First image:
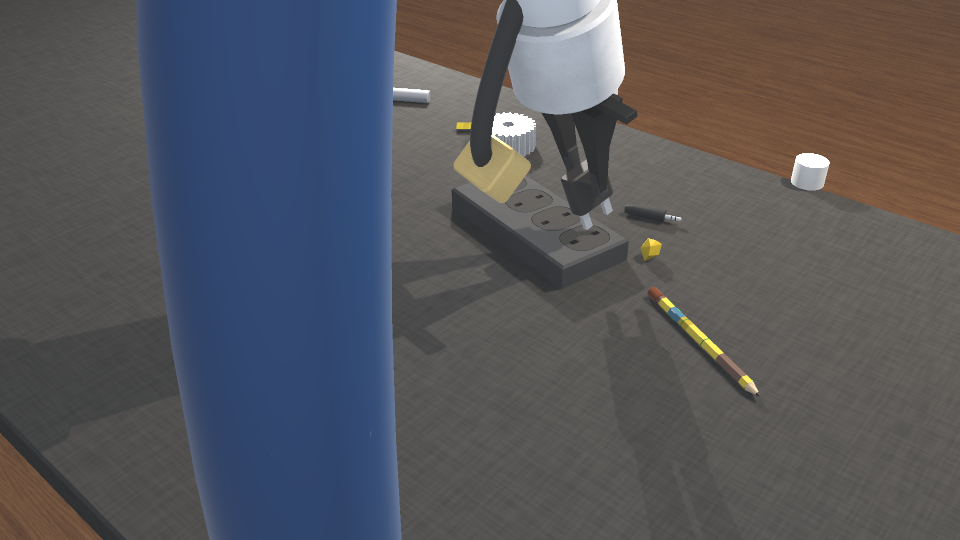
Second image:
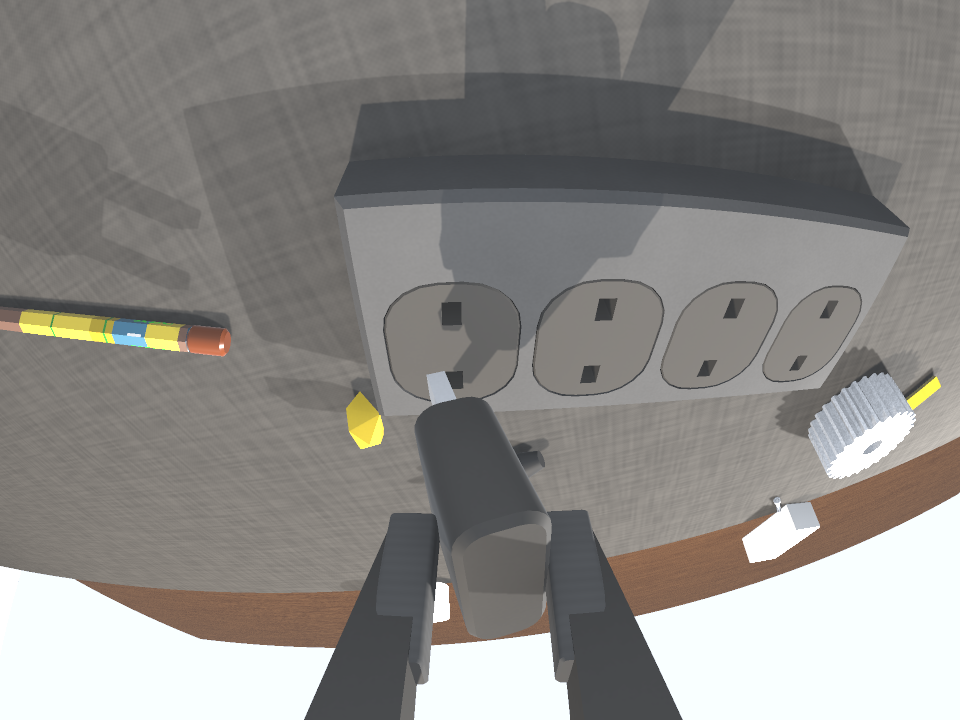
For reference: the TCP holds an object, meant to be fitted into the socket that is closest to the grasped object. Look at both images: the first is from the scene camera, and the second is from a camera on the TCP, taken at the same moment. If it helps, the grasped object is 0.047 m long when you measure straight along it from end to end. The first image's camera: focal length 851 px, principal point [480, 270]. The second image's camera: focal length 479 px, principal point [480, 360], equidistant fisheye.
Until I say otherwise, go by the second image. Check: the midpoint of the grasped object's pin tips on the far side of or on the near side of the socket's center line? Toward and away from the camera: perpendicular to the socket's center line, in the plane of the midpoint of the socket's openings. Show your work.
The second image: tip at [442, 422], socket at [453, 349]
The first image: tip at [598, 220], socket at [584, 237]
Let g be the gap along the axis, d the offset away from the second image's camera, and s the offset to the right in the second image
s ≈ -2.9 mm
In the second image it looks 16.8 mm out along the axis: 0.7 g + 0.71 d + 0.01 s = 16.8
In the first image it looks 9.5 mm across the axis (right is positive): 0.74 d - 0.67 s = 9.5
Solving: g = 13.7 mm, d = 10.2 mm
Answer: Far side
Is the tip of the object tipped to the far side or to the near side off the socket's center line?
Far side
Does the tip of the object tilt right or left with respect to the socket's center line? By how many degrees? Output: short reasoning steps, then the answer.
Tip at [442, 422]
30 mm back along its center line: [478, 517]
If it were straight, that would be at [445, 541]
The difference has a component of 33.4 px right
At about 5.2 px/mm, that's 33.4 / 5.2 = 6.4 mm
Its rear end leans asin(6.4 / 30) = 12° that way, so its tip points left
Answer: Left, 12°
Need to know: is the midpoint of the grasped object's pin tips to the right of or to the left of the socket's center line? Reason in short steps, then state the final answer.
Tip at [442, 422], socket at [453, 349]
Gap along the axis ≈ 13.7 mm
Pushed straight in, it lands at [441, 378]
Its miss has a component of 12.0 px left
Scale that way ≈ 4.09 px/mm
Offset = 12.0 / 4.09 = 2.9 mm
Answer: Left
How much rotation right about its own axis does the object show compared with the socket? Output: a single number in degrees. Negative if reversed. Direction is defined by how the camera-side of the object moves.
-2
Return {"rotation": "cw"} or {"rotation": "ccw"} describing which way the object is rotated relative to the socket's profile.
{"rotation": "ccw"}
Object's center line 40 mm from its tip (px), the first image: [584, 176]
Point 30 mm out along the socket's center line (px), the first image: [587, 204]
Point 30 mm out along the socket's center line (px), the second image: [457, 456]
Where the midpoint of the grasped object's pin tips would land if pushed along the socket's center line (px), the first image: [597, 235]
